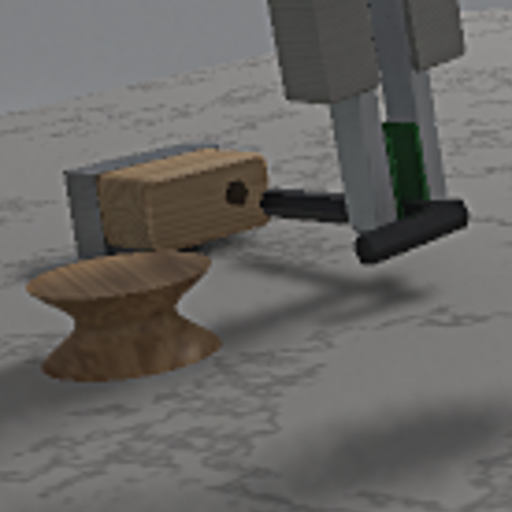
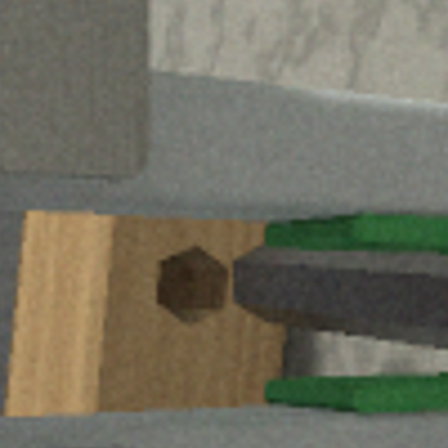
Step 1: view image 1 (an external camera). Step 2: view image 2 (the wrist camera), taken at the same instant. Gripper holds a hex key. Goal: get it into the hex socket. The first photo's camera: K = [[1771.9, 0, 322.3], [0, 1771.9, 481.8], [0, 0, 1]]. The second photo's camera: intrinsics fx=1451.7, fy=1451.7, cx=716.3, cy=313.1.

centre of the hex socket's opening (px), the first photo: (236, 194)
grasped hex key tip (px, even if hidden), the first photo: (270, 202)
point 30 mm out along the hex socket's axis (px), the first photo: (299, 201)
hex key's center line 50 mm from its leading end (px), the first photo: (376, 211)
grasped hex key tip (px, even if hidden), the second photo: (265, 281)
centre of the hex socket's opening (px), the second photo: (193, 285)
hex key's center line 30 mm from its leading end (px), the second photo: (404, 295)
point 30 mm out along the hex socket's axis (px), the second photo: (320, 285)
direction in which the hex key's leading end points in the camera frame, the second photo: [-0.64, -0.06, 0.76]
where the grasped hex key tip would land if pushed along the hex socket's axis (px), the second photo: (205, 281)
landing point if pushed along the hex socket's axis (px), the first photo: (238, 198)
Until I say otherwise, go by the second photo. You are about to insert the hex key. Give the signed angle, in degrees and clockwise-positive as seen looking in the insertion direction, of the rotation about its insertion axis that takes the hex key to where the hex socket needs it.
+5°
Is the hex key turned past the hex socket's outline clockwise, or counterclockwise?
counterclockwise
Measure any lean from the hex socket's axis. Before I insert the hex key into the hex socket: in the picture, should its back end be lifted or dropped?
Lifted
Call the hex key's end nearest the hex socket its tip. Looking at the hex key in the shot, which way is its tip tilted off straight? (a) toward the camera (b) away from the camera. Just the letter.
b
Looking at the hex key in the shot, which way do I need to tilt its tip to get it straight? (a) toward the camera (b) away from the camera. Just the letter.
a
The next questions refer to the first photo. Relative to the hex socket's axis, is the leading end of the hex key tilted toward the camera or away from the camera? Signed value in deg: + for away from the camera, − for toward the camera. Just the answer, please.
3
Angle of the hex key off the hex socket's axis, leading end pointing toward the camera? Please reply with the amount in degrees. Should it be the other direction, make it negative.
-3
